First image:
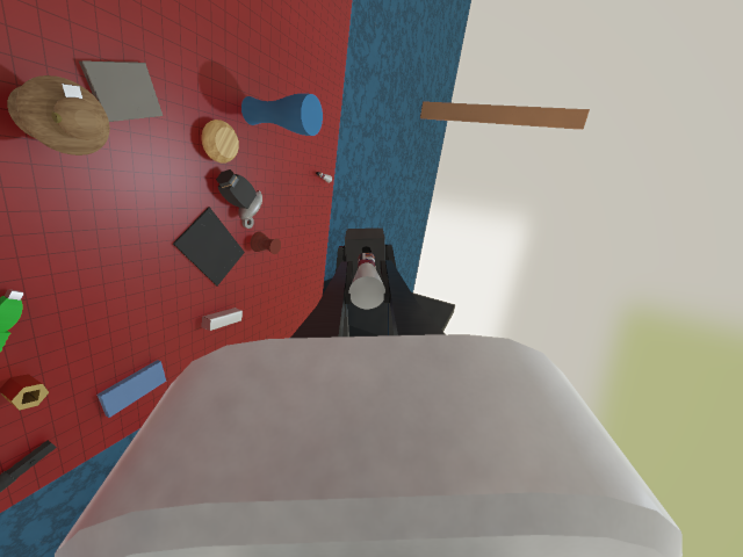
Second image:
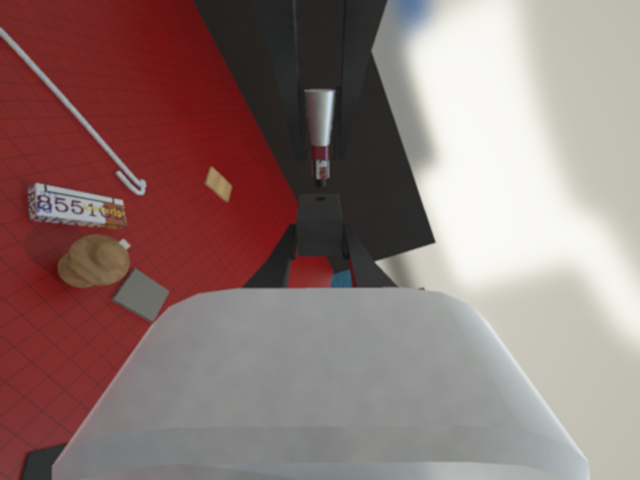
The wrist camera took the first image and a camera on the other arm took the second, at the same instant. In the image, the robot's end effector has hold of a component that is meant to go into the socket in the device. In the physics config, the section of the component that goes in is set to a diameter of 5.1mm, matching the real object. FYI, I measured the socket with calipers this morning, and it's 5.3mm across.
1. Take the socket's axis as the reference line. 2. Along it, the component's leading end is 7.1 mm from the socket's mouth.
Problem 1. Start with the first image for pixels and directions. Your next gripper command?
It's lined up and straight, so push it straight in.

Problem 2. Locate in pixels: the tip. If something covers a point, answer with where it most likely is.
(366, 255)

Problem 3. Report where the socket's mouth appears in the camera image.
(366, 251)

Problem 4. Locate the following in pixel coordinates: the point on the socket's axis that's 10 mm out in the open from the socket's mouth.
(366, 257)

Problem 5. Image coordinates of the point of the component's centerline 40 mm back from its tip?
(367, 290)

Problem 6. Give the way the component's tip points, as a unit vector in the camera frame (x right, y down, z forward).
[-0.02, -0.41, 0.91]

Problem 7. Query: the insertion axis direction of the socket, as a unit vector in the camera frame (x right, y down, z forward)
[-0.02, -0.41, 0.91]

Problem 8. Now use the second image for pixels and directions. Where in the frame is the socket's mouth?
(320, 198)

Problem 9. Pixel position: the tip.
(320, 185)

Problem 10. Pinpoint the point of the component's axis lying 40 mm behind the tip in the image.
(320, 96)

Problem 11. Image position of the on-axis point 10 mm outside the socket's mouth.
(320, 180)

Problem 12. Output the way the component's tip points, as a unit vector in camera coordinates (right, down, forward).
[0.00, 0.84, 0.55]

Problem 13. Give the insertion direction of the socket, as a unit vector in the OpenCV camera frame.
[0.00, 0.84, 0.55]

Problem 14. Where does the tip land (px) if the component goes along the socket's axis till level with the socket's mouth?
(320, 198)

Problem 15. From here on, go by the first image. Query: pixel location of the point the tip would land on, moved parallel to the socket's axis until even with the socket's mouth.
(366, 251)
